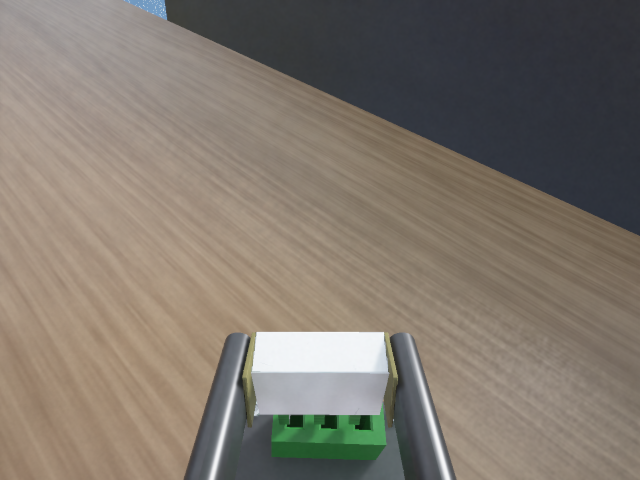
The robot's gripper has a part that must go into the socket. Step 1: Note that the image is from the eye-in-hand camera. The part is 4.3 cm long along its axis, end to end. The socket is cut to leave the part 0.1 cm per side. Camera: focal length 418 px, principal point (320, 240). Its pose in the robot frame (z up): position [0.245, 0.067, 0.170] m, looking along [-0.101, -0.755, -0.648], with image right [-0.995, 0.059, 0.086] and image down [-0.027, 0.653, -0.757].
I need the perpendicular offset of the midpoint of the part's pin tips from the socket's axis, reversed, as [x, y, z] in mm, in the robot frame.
[-3.6, -0.3, 0.1]
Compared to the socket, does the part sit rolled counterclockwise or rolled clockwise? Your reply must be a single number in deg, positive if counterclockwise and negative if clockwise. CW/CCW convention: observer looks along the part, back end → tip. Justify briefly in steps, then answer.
Across its tip, its midline runs from (279, 419) to (358, 419)
Matched to the socket, that would run from (279, 419) to (358, 419)
So it's rolled about 0°
Answer: 0
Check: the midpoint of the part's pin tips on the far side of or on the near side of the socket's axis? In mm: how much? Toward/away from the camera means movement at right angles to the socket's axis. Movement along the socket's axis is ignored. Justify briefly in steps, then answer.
Tip at (319, 419), socket at (329, 419)
Gap along the axis ≈ 1.4 mm
Pushed straight in, it lands at (318, 420)
Its miss has a component of 4.3 px to the near side
Scale that way ≈ 2.91 px/mm
Offset = 4.3 / 2.91 = 1.5 mm
Answer: near side, 1.5 mm
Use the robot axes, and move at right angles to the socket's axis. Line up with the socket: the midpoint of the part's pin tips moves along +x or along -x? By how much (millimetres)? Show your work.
Move right ≈ 3.3 mm, along [-0.94, 0.33, -0.04]
Move to the far side ≈ 1.5 mm, along [-0.33, -0.93, 0.14]
x: 3.3 × -0.94 + 1.5 × -0.33 = -3.6 mm
Answer: -x, 3.6 mm
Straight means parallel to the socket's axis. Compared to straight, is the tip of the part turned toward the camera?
Yes
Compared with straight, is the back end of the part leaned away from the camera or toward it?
Away from the camera
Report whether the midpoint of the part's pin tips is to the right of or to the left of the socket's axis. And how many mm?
left, 3.3 mm
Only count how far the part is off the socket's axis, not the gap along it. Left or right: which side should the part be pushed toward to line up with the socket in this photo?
right
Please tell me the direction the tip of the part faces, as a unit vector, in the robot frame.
[-0.08, -0.04, -1.00]
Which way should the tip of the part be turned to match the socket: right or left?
Left
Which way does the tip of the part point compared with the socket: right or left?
Right
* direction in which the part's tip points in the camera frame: [-0.01, 0.73, 0.68]
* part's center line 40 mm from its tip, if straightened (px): (331, 371)
